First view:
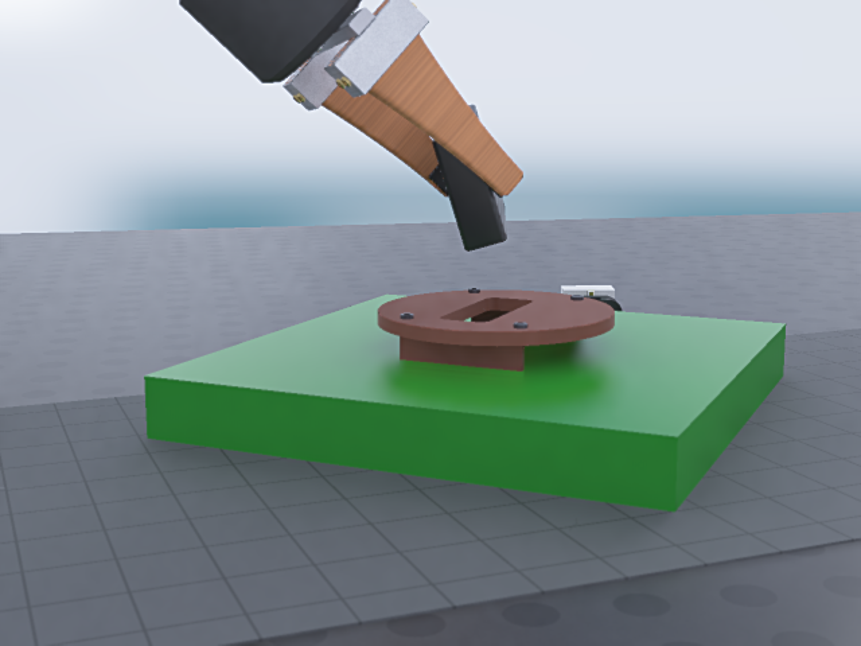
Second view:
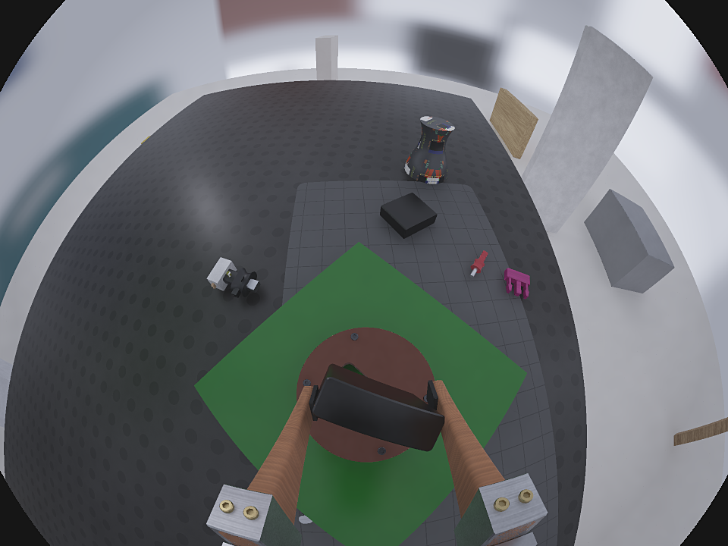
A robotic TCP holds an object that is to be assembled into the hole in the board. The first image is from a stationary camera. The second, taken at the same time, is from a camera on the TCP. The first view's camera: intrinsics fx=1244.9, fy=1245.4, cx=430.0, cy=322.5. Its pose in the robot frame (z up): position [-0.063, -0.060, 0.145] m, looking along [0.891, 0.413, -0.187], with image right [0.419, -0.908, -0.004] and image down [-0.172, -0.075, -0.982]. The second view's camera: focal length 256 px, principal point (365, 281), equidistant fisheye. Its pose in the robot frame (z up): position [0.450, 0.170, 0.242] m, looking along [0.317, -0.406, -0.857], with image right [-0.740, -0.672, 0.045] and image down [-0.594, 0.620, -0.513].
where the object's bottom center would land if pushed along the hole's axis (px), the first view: (485, 308)
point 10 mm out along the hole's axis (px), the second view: (368, 396)
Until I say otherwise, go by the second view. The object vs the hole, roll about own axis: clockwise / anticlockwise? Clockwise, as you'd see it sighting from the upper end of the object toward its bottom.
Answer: anticlockwise
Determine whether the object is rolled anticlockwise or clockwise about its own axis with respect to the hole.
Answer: anticlockwise
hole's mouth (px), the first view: (488, 309)
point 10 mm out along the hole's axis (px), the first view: (488, 287)
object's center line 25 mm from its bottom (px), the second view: (373, 404)
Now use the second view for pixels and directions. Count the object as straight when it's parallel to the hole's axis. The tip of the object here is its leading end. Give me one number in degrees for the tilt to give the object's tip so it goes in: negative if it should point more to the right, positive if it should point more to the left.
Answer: -3.7°
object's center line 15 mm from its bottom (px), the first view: (476, 197)
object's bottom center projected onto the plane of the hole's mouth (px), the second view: (365, 398)
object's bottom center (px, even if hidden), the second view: (368, 393)
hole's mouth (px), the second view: (367, 397)
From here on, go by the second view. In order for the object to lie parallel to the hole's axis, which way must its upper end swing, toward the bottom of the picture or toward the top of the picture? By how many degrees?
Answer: 18.8 degrees up
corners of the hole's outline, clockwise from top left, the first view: (435, 318), (489, 297), (536, 300), (486, 322)
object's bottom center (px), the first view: (486, 228)
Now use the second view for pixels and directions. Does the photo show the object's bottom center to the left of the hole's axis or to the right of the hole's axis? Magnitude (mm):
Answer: 1.9 mm left
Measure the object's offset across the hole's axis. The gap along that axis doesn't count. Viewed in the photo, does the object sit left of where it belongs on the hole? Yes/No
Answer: Yes
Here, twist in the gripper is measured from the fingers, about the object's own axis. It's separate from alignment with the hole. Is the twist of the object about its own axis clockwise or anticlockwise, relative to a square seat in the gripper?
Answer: clockwise
